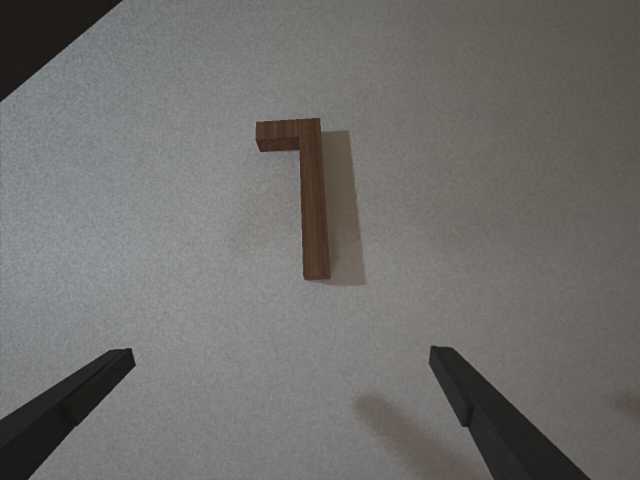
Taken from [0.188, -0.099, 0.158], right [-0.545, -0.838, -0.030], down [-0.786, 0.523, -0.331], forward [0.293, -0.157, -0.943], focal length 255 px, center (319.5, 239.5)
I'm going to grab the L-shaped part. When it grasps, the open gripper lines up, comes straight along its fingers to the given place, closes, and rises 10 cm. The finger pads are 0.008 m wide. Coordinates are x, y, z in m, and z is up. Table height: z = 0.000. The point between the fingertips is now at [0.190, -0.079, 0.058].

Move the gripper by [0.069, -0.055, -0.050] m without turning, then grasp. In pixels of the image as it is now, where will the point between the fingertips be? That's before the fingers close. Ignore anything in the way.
[313, 203]

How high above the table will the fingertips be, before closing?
0.007 m

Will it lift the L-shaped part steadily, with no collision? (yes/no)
yes

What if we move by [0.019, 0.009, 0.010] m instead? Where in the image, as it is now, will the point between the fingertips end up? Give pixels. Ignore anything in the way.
[224, 323]

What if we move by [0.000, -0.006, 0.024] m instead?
[283, 349]

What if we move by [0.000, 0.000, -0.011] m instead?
[284, 351]

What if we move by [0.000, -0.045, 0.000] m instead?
[380, 285]

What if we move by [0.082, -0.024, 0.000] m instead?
[235, 165]
